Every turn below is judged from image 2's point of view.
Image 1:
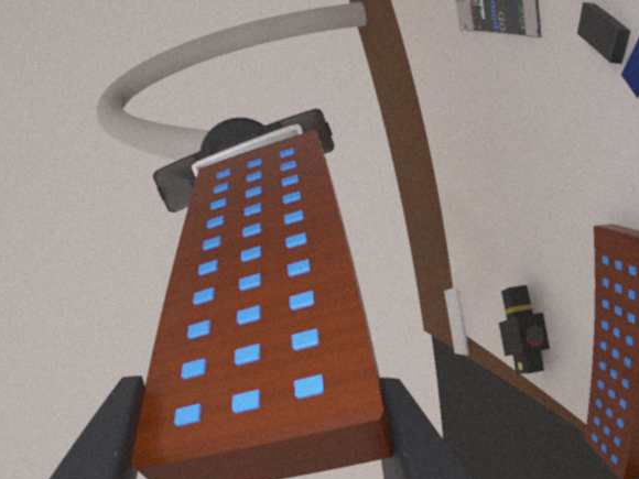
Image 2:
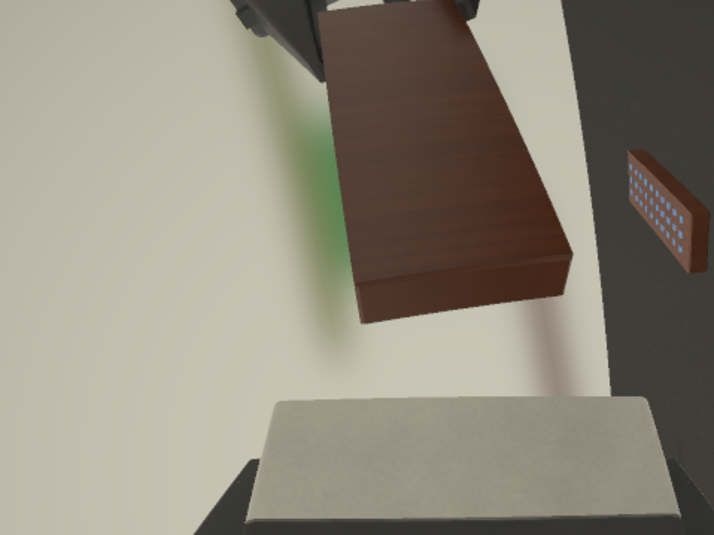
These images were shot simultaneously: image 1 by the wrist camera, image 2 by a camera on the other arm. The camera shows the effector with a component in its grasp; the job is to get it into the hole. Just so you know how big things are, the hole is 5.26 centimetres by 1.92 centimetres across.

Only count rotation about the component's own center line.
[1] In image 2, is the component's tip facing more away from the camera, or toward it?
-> Toward
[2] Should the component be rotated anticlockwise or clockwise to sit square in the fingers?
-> Anticlockwise
